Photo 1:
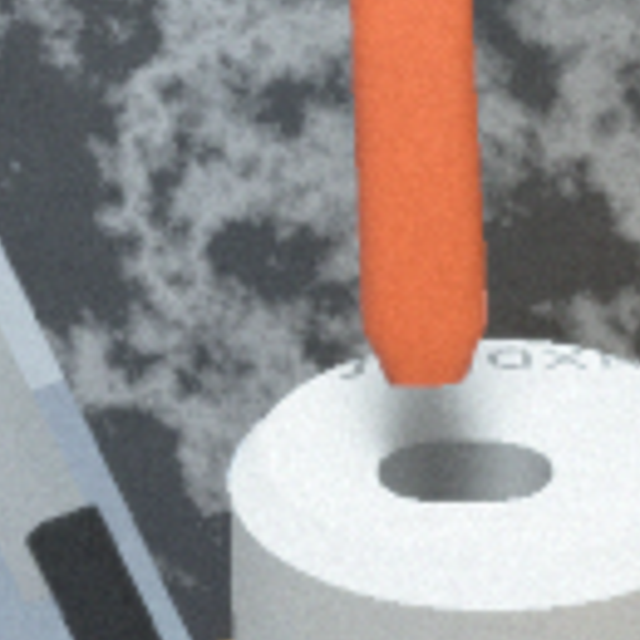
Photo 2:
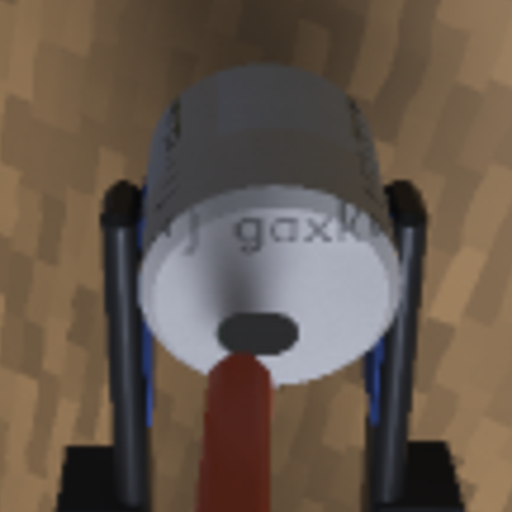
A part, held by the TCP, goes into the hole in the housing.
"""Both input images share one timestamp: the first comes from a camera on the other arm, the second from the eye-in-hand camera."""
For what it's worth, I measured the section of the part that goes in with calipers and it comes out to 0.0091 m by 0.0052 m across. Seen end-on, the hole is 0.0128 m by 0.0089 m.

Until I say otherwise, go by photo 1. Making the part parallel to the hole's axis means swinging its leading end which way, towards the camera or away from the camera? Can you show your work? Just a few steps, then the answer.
If it were straight, the part would be seen about 66° from end-on
It's seen about 82° from end-on
Its tail end leans 82 - 66 = 16° away from the camera, so its leading end points towards the camera
Answer: away

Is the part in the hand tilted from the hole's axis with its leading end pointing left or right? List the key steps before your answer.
Leading end at (426, 382)
20 mm back along its center line: (415, 103)
If it were straight, that would be at (425, 107)
The difference has a component of 11.5 px left
At about 13.94 px/mm, that's 11.5 / 13.94 = 0.8 mm
Its tail end leans asin(0.8 / 20) = 2° that way, so its leading end points right
Answer: right

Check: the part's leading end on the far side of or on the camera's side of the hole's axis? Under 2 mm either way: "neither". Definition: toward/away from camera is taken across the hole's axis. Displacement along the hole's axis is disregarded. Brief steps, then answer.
Photo 1: leading end at (426, 382), hole at (465, 470)
Photo 2: leading end at (240, 363), hole at (257, 334)
Let g be the gap along the axis, d the offset away from photo 1's camera, and s the offset to the right in photo 1
s ≈ -2.7 mm
In photo 1 it looks 5.8 mm out along the axis: 0.89 g + 0.46 d + 0.01 s = 5.8
In photo 2 it looks 4.1 mm out along the axis: 0.69 g - 0.73 d + 0.01 s = 4.1
Solving: g = 6.4 mm, d = 0.4 mm
Answer: neither

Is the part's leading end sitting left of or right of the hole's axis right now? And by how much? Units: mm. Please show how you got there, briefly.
Leading end at (426, 382), hole at (465, 470)
Gap along the axis ≈ 6.4 mm
Pushed straight in, it lands at (427, 468)
Its miss has a component of 37.9 px left
Scale that way ≈ 13.92 px/mm
Offset = 37.9 / 13.92 = 2.7 mm
Answer: left, 2.7 mm

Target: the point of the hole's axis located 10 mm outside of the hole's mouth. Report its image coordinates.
(464, 335)

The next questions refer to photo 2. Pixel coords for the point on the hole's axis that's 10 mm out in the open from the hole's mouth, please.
(260, 382)

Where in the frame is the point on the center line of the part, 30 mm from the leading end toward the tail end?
(234, 484)

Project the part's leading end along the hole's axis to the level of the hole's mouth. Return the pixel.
(239, 333)

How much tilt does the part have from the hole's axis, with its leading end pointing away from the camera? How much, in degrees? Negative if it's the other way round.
+16
